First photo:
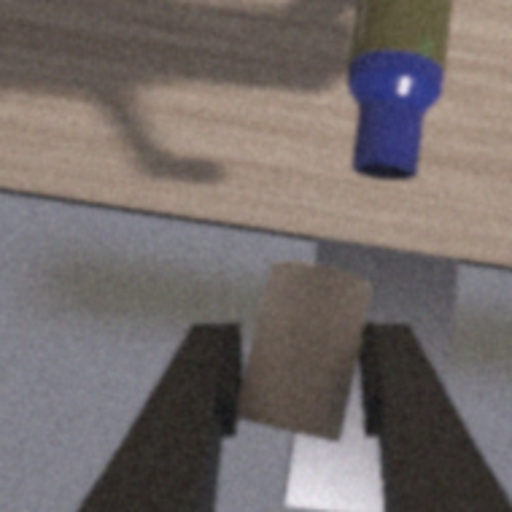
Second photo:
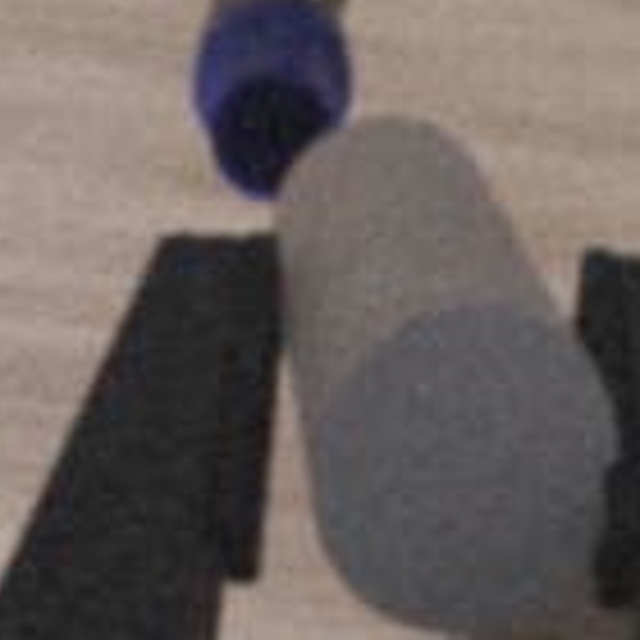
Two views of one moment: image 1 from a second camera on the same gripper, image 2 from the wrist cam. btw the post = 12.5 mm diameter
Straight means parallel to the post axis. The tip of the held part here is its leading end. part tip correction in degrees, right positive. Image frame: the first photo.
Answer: -5.0
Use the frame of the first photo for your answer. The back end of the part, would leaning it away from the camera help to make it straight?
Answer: Yes
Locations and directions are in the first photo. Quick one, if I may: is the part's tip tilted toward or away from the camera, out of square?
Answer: Away
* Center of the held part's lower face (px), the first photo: x=321, y=276
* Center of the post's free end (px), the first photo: x=384, y=171
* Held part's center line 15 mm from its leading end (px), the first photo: x=302, y=359
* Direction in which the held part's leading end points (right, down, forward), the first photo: [0.22, -0.94, 0.27]
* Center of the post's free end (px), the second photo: x=273, y=135
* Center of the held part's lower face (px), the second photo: x=383, y=230
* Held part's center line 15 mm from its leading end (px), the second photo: x=422, y=342
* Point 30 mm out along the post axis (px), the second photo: x=273, y=281
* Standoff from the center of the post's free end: 21 mm
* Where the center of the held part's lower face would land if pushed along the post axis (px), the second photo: x=363, y=138
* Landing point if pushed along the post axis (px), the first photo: x=336, y=165
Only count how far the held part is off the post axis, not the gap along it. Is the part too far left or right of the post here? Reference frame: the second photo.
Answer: right
